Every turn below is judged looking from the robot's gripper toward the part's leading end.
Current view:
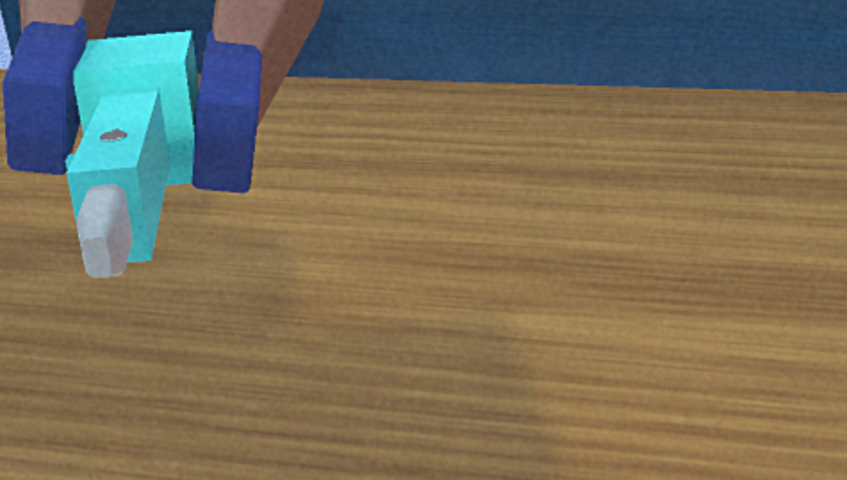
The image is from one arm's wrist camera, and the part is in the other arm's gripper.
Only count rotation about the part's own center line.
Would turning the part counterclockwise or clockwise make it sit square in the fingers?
counterclockwise
